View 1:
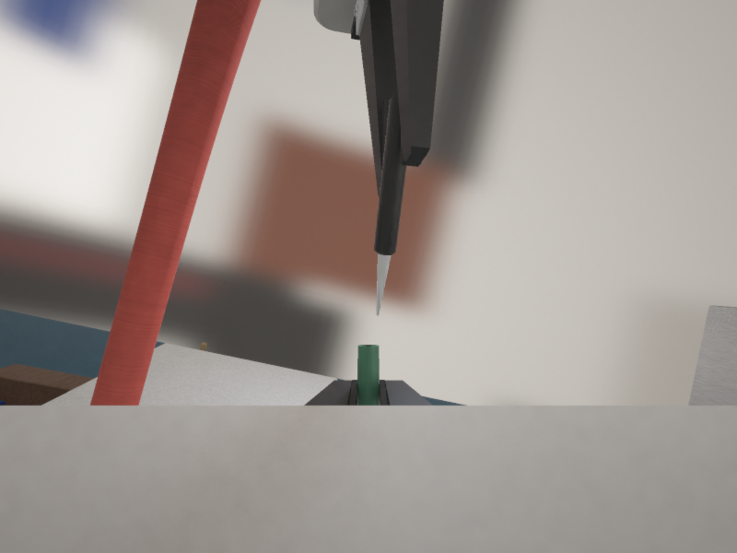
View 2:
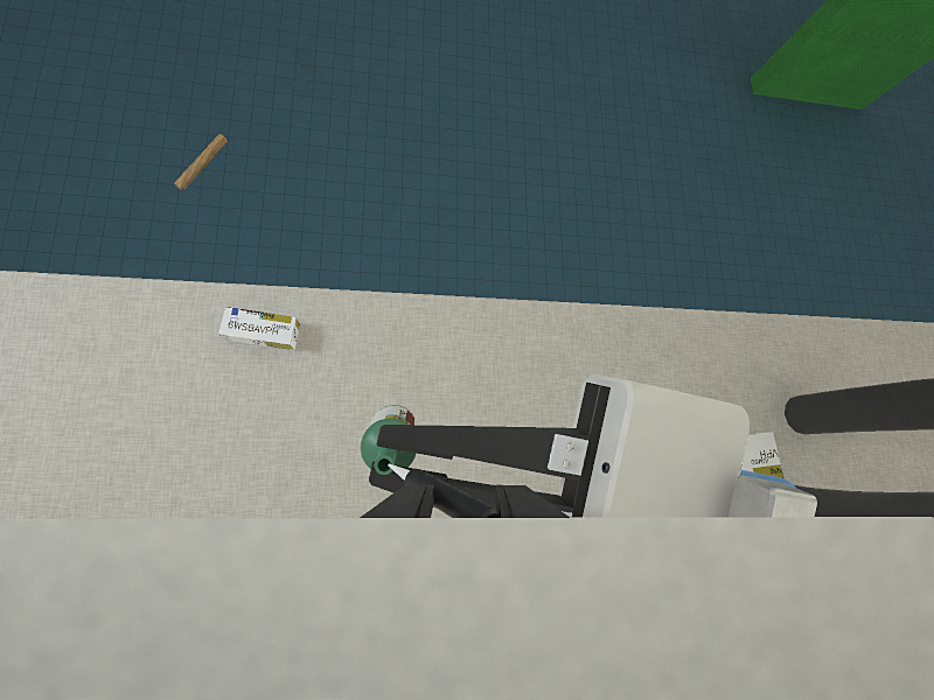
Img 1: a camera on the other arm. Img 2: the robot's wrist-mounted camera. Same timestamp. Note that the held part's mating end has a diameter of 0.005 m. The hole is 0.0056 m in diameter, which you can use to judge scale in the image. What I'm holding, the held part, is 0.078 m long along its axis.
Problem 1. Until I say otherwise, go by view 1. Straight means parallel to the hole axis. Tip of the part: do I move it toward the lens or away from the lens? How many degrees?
Toward the lens, 23°
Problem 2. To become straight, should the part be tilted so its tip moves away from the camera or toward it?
It should be tilted so its tip moves toward the camera.
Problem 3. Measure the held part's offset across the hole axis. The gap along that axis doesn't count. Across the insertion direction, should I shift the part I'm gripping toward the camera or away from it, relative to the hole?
I should shift it away from the camera.
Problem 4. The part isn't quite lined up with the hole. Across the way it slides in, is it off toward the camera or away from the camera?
toward
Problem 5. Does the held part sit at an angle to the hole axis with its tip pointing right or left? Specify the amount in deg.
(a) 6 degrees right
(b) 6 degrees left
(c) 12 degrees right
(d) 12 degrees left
b
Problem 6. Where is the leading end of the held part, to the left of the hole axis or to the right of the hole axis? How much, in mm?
right, 3 mm
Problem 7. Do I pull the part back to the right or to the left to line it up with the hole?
left
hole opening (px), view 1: (368, 345)
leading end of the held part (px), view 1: (377, 315)
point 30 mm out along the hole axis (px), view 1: (368, 269)
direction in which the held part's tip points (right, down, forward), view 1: [-0.10, 0.94, 0.32]
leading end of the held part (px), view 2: (389, 465)
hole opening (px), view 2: (384, 465)
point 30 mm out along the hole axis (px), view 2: (378, 485)
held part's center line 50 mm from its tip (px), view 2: (445, 497)
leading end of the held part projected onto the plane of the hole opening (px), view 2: (390, 458)
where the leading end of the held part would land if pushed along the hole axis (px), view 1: (377, 346)
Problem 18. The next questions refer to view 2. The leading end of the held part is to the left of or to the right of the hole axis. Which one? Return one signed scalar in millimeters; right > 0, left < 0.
3
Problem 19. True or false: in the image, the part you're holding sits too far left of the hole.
False
